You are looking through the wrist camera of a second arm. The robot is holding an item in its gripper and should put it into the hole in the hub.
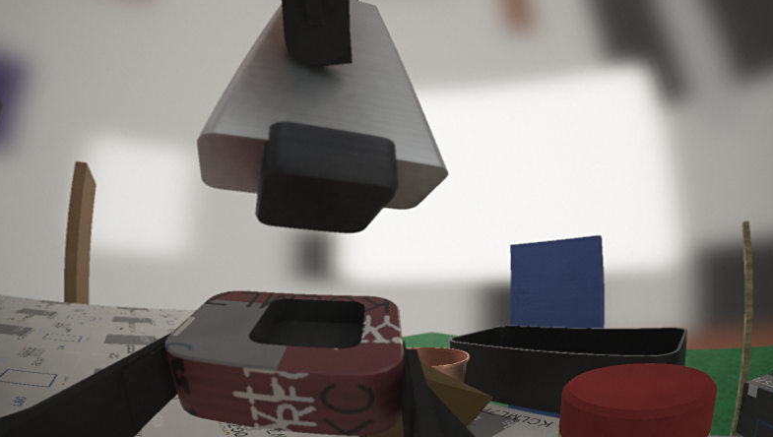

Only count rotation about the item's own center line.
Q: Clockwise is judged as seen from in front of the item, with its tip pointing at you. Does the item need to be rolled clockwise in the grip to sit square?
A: No
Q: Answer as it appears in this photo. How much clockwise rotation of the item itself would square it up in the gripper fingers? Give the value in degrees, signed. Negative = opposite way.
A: -22
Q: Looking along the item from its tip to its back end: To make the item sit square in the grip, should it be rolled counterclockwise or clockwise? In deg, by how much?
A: Counterclockwise, 22°
